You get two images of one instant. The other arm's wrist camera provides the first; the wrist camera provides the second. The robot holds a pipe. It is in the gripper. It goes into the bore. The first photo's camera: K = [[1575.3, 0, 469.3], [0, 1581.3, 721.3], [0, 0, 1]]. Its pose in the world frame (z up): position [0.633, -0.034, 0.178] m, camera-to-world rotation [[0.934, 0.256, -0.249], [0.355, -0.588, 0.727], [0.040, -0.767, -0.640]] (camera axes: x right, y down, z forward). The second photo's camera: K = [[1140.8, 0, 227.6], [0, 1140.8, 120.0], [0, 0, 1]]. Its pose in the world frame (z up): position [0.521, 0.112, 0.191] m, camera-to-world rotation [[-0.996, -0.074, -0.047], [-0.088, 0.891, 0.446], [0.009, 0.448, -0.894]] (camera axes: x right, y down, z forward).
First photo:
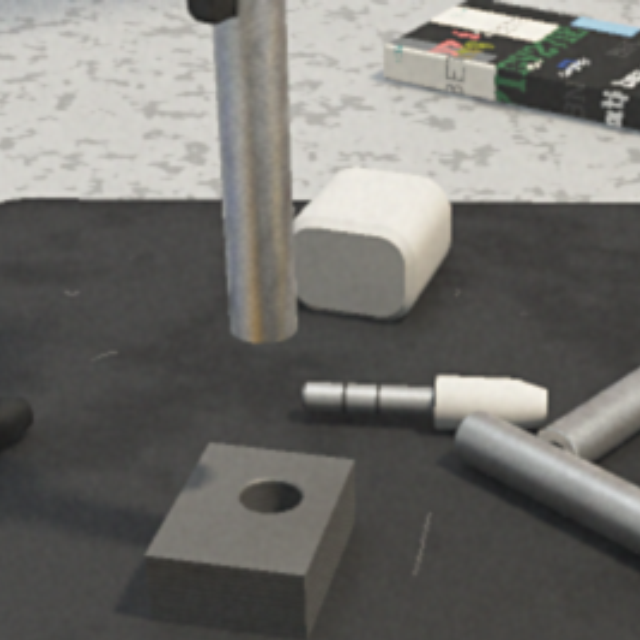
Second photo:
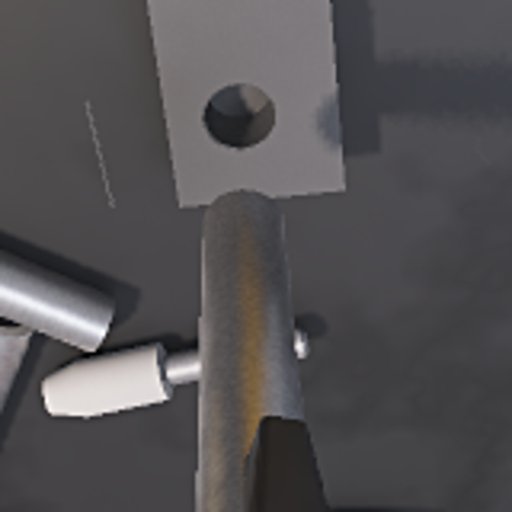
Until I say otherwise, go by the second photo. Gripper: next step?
It's lined up and straight, so guide it straight in.
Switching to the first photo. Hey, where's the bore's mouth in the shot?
(270, 495)
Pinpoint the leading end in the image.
(263, 327)
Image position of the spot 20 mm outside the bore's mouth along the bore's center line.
(266, 402)
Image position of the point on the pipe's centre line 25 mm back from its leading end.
(257, 190)
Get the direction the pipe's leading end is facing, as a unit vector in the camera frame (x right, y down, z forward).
[-0.04, 0.77, 0.64]
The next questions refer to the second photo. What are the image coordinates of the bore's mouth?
(240, 118)
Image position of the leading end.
(243, 224)
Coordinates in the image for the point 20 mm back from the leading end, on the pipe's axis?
(246, 306)
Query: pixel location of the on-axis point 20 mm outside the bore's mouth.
(242, 174)
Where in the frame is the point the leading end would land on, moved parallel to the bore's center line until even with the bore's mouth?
(239, 117)
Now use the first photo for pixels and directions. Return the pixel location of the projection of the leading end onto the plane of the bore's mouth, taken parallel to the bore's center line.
(271, 495)
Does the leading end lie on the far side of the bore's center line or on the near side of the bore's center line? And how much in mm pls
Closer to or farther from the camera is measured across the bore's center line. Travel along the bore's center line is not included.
0 mm
